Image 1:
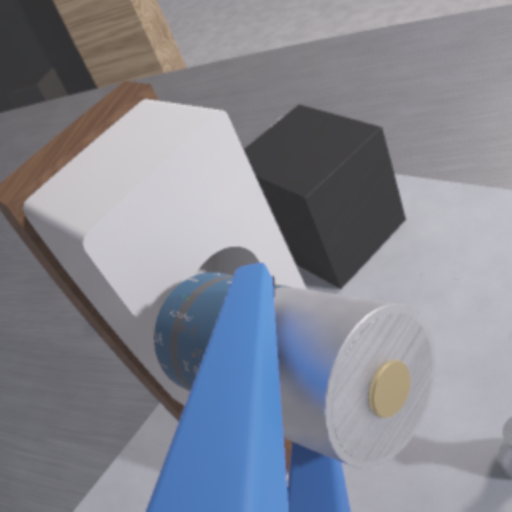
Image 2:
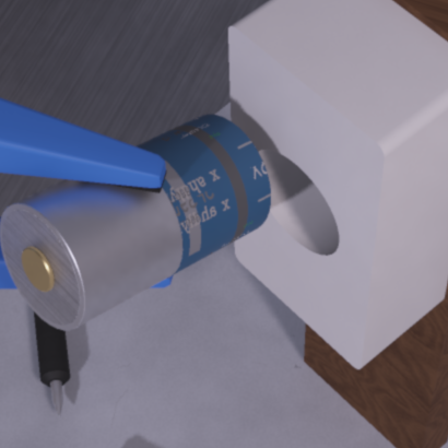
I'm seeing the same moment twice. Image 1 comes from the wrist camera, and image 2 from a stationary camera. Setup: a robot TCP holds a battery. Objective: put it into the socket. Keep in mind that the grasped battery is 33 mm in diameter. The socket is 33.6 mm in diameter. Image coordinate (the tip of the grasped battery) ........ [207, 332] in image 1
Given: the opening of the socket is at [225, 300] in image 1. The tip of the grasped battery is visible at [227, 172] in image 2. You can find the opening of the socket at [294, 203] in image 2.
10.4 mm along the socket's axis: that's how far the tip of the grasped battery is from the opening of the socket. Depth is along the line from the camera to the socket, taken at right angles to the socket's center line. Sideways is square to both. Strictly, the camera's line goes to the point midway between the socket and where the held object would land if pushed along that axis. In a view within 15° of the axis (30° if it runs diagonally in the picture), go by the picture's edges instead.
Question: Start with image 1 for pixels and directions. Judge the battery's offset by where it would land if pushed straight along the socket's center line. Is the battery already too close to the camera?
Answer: Yes
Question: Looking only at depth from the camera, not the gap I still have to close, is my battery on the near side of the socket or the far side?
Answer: It's on the near side.
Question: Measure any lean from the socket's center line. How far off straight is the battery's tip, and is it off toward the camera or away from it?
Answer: 14°, away from the camera
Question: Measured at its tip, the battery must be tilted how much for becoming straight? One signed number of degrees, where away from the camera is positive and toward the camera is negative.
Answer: -14°
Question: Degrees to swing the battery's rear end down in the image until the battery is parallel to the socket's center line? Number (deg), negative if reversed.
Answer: 5
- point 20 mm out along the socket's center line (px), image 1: [276, 322]
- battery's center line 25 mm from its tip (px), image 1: [266, 352]
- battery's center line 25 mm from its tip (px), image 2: [155, 209]
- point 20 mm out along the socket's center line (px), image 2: [238, 245]
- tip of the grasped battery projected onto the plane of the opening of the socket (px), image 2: [257, 151]
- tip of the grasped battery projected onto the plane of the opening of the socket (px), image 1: [182, 319]
